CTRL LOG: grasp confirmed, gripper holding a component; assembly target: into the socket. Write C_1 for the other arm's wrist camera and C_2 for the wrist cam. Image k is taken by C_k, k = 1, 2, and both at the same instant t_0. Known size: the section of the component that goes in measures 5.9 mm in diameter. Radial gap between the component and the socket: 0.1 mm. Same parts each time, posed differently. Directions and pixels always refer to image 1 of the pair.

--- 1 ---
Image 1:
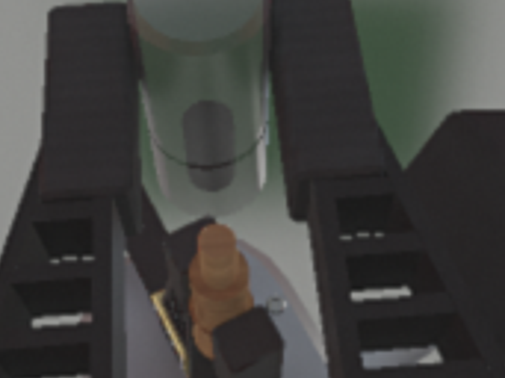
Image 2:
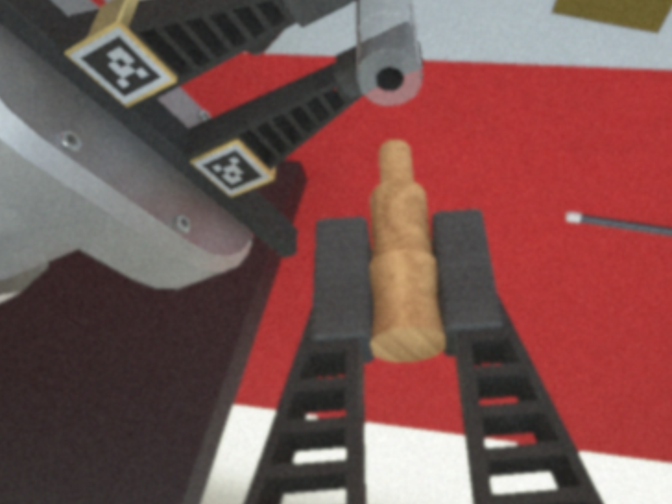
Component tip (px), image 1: [217, 240]
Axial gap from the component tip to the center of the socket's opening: 21.4 mm

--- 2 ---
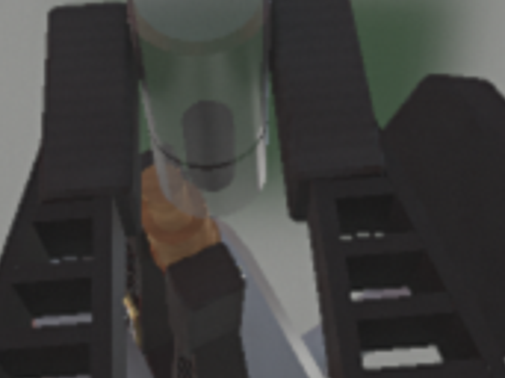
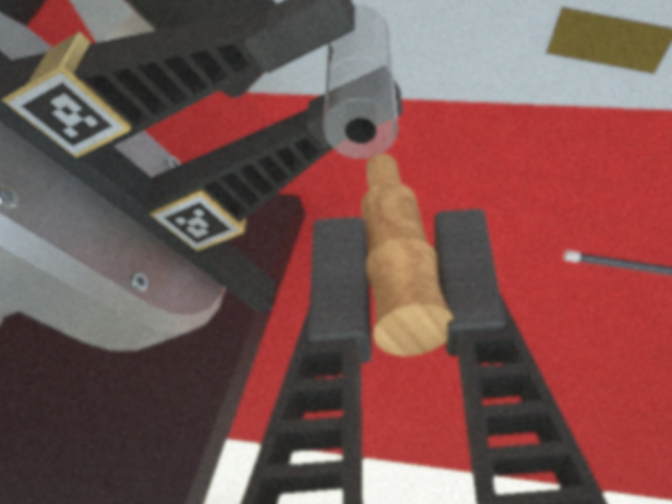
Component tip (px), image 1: [160, 182]
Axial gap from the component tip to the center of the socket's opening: 3.3 mm

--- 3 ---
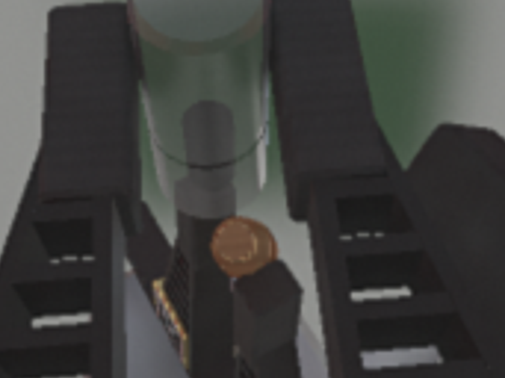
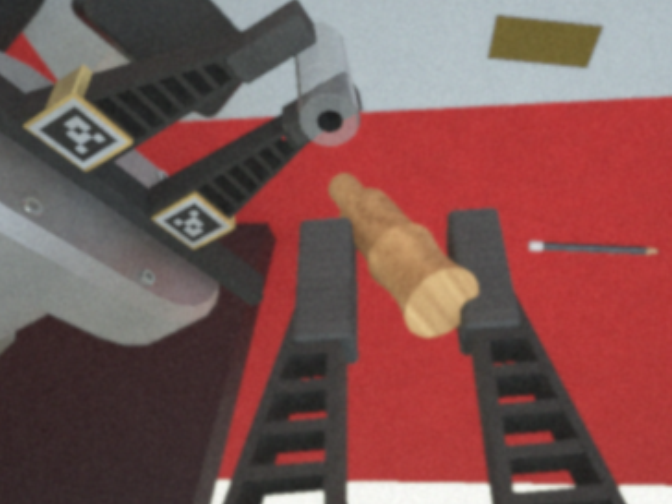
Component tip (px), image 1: [234, 241]
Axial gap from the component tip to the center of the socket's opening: 26.9 mm

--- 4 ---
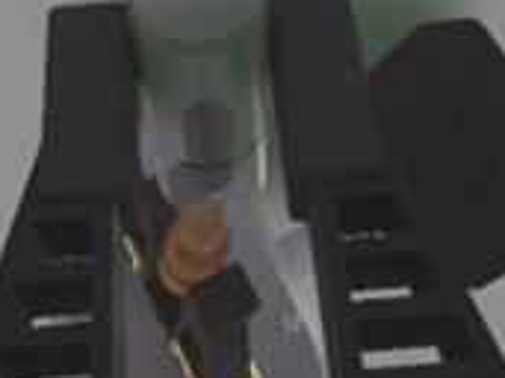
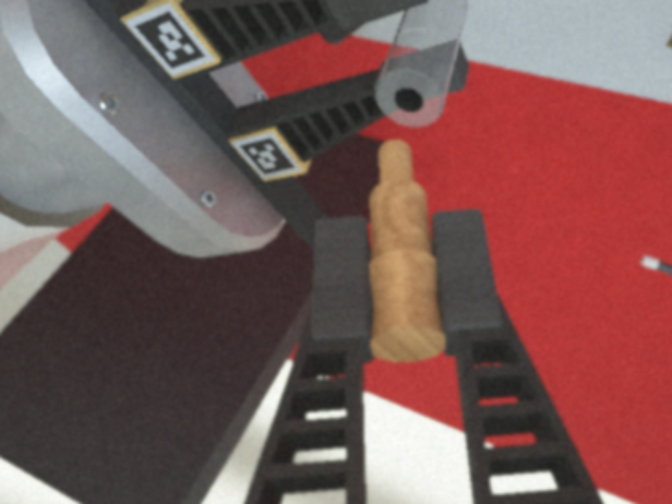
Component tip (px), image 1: [206, 220]
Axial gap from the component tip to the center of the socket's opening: 13.1 mm
